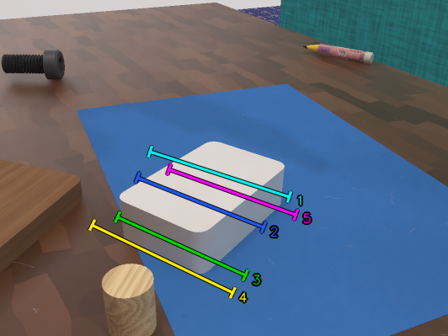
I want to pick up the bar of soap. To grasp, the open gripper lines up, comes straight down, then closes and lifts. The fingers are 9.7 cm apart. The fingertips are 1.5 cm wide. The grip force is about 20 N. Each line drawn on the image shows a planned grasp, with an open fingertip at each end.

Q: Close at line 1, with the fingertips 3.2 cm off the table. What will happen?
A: The fingers miss it, and close on air.
